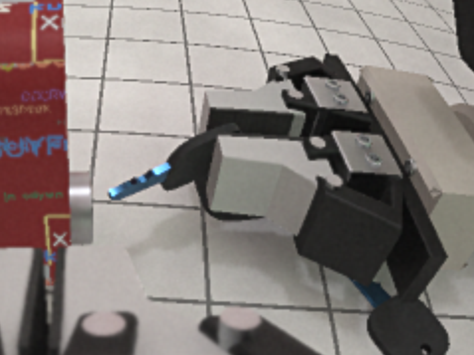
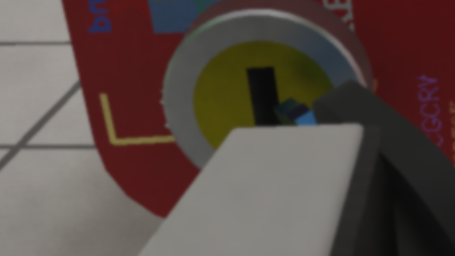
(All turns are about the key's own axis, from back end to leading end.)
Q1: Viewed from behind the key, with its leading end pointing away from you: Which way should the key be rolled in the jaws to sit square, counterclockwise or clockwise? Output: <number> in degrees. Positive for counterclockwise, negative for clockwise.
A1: -19
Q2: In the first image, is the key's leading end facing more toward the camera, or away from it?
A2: Toward
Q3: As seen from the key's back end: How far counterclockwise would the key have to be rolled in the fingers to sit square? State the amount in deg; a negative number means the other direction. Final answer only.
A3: -19
